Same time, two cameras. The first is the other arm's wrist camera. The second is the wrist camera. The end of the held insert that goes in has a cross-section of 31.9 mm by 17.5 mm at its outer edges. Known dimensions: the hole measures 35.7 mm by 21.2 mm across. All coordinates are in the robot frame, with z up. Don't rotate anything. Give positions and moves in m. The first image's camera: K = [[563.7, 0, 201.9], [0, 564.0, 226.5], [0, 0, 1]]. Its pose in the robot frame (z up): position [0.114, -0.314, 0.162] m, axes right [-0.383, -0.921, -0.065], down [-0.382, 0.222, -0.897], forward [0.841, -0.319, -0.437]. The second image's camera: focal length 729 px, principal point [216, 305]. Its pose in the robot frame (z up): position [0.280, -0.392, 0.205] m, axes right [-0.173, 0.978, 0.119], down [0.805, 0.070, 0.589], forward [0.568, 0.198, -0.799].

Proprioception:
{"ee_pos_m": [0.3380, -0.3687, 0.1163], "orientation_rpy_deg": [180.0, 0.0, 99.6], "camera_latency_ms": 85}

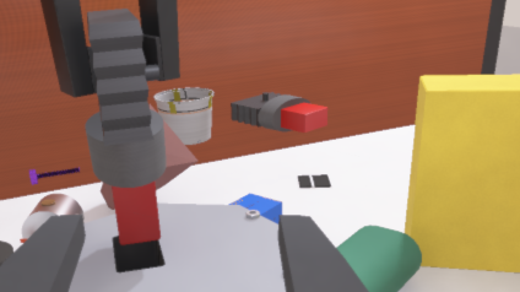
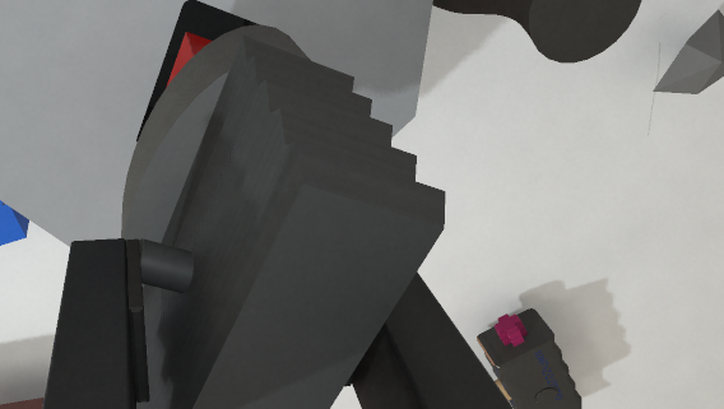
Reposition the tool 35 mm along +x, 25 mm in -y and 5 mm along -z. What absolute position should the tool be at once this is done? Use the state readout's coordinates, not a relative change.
[0.3730, -0.3937, 0.1113]

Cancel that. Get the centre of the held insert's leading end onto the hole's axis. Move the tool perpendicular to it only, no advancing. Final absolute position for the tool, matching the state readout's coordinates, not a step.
[0.3363, -0.3668, 0.1163]
